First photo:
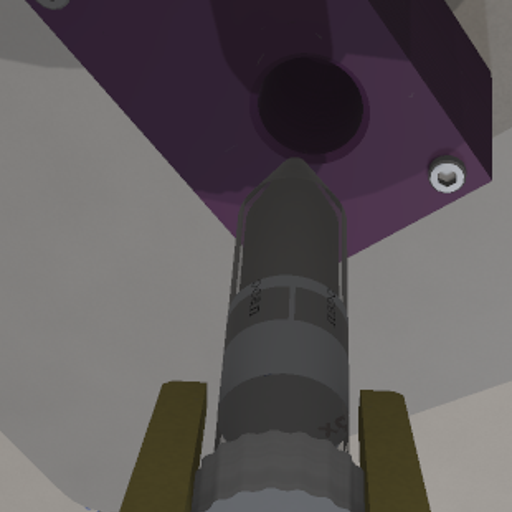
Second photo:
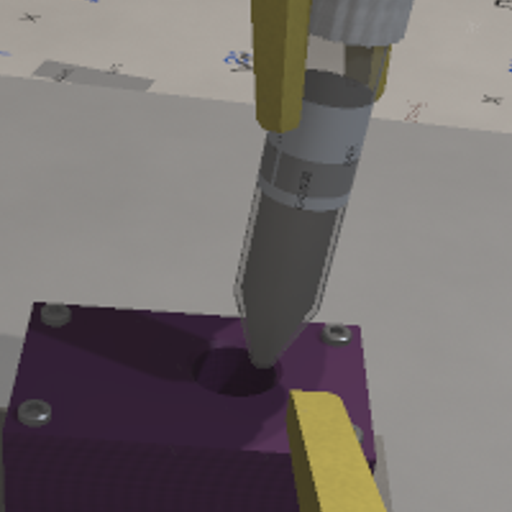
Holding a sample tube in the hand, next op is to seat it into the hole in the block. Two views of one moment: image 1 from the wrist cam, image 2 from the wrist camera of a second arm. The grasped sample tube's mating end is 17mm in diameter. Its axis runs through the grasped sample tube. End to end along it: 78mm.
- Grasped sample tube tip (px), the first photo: (294, 168)
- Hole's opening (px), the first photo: (309, 110)
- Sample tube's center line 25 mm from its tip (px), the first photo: (290, 262)
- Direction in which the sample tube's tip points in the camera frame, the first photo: [-0.01, -0.72, 0.70]
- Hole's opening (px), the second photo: (234, 366)
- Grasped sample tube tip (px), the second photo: (261, 363)
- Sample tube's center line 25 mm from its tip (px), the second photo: (287, 253)
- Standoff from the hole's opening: 5.7 mm
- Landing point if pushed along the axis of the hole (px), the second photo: (258, 385)
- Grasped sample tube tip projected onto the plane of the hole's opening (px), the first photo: (299, 150)
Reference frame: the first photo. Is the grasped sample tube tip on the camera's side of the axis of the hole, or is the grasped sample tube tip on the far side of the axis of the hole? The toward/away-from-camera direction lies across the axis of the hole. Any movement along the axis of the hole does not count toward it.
Far side
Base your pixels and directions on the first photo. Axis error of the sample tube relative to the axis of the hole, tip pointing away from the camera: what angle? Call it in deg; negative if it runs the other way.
-1
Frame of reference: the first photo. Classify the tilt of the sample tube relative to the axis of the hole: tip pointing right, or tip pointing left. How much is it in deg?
6 degrees left
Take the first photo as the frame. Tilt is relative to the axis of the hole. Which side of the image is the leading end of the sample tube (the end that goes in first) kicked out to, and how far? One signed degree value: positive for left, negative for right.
6°
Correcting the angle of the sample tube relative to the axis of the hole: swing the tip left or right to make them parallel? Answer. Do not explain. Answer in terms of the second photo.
Right
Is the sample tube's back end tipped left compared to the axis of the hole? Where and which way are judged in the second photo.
No
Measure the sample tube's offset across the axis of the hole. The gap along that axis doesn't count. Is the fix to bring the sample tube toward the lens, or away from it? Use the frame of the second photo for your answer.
Away from the lens, 5.5 mm.
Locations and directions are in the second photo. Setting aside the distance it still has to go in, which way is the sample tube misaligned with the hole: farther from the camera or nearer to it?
Nearer
